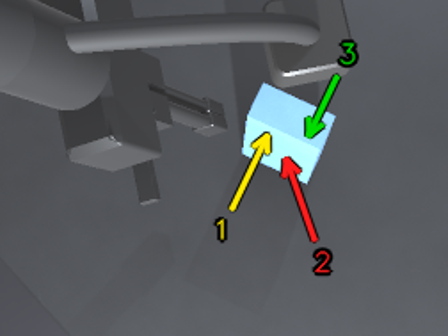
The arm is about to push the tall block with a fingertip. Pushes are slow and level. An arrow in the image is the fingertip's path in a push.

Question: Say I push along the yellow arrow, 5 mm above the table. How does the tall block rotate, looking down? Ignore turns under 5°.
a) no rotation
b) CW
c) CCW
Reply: b
